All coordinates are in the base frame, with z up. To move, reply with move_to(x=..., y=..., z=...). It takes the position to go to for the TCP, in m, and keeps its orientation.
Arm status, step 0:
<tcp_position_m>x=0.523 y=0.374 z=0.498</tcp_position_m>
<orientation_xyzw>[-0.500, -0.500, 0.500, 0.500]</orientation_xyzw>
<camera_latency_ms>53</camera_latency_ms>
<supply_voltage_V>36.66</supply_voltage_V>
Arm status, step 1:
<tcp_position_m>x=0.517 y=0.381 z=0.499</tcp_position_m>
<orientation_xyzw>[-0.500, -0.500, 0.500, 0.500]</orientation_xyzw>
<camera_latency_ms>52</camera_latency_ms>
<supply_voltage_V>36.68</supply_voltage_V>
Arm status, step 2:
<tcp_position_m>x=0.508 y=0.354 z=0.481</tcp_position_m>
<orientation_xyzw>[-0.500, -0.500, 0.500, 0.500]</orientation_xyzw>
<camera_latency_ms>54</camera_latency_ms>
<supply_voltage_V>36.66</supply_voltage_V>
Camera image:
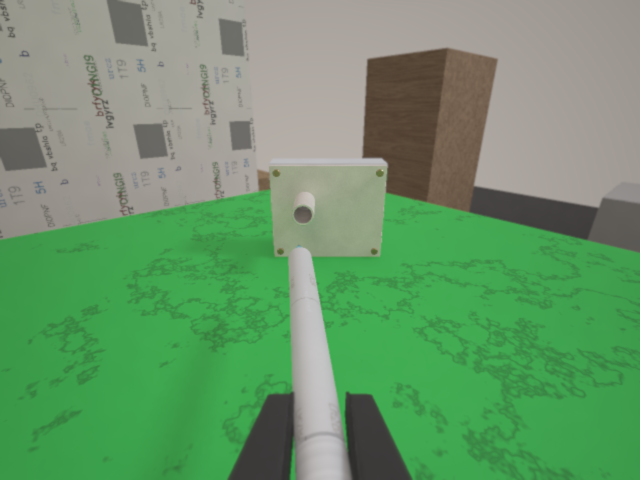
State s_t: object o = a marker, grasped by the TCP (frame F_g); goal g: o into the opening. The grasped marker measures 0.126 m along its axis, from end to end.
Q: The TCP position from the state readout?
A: x=0.508 y=0.354 z=0.481
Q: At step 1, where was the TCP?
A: x=0.517 y=0.381 z=0.499
